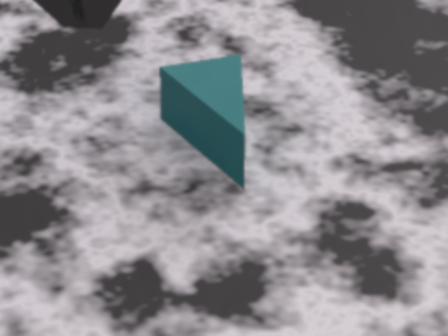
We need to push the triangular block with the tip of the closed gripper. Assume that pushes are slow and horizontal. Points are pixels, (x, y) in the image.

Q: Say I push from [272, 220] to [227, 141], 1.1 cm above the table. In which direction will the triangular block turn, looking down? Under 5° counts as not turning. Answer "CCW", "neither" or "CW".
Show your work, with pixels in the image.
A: In the image, it goes mostly up.
The center of mass is at [214, 110]. Projected to the push's height, it's at [214, 115].
The push's line passes through the center of mass.
Pushing up, through the center of mass, slides it with almost no turn.
Answer: neither
